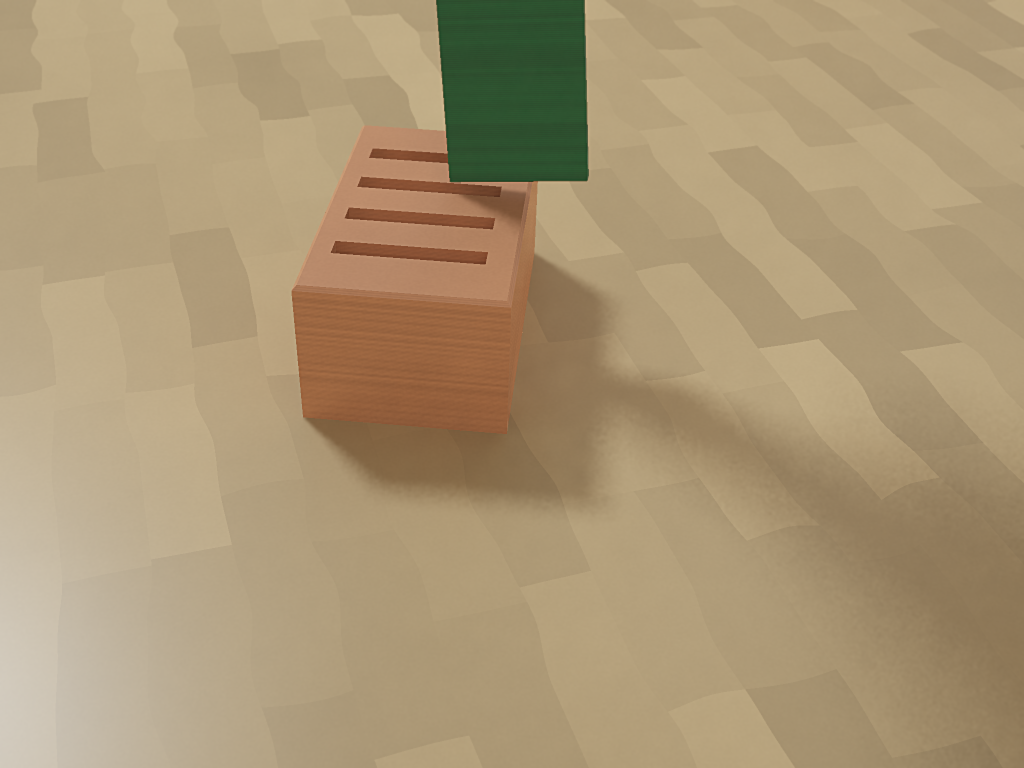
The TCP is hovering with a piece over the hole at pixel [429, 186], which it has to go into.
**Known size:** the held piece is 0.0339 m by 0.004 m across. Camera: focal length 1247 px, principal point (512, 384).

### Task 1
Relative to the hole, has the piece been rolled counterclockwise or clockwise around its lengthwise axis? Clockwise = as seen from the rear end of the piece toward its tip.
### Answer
clockwise
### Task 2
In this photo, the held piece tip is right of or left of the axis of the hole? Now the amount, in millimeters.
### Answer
21.9 mm right
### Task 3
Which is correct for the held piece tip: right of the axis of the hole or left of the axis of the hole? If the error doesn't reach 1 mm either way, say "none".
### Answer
right
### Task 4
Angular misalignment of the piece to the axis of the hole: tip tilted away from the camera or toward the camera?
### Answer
toward
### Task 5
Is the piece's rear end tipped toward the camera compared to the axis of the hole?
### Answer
no
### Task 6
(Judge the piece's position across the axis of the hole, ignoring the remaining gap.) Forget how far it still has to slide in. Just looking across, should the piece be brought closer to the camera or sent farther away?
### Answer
farther away
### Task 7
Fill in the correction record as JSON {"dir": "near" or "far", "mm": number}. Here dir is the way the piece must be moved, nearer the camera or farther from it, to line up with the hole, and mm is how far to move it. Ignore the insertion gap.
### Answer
{"dir": "far", "mm": 1.7}
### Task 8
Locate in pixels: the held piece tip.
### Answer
(519, 179)
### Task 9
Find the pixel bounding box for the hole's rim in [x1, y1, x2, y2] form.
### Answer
[357, 176, 501, 197]
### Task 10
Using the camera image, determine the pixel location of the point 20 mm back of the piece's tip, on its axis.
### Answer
(515, 98)
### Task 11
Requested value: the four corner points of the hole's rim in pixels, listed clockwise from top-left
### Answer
(361, 176), (501, 186), (499, 197), (357, 186)
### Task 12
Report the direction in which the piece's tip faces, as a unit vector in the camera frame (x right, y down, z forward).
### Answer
[0.05, 0.89, 0.45]
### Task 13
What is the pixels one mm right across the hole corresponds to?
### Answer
4.1
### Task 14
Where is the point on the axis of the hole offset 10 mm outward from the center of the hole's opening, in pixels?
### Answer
(429, 150)
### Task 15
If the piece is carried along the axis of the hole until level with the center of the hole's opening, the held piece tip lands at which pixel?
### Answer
(518, 191)
